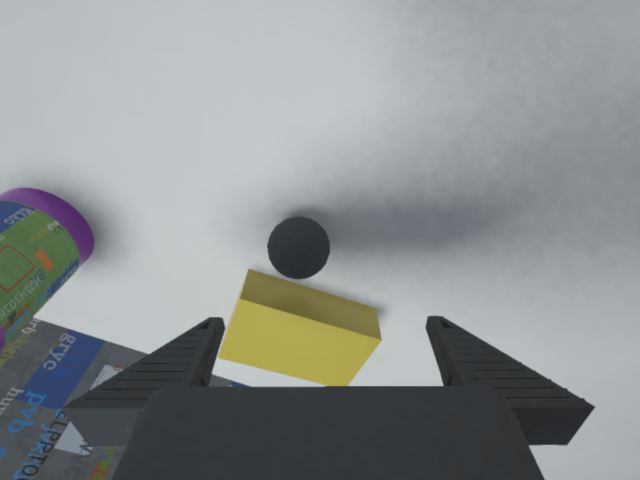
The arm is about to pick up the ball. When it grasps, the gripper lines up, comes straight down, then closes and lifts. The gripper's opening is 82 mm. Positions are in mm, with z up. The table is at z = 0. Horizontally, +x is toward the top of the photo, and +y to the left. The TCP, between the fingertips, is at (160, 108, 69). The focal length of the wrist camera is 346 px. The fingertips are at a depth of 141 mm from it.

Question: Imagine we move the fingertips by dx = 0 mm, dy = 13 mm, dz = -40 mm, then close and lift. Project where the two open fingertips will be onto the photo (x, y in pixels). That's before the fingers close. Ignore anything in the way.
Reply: (217, 262) and (379, 261)

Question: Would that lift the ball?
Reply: No.

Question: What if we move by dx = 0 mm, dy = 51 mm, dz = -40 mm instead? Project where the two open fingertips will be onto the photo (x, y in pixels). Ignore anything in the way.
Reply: (141, 262) and (303, 261)

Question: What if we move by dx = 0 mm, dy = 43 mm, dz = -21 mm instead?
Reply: (142, 288) and (320, 287)

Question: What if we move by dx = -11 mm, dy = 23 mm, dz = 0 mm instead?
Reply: (174, 340) and (367, 339)

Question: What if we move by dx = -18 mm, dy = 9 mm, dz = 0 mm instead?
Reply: (209, 351) and (398, 350)

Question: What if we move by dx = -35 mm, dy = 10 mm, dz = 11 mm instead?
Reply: (207, 398) and (394, 397)

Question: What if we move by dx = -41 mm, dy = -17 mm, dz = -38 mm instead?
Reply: (280, 324) and (426, 323)

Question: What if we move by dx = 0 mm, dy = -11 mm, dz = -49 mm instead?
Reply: (266, 253) and (423, 252)
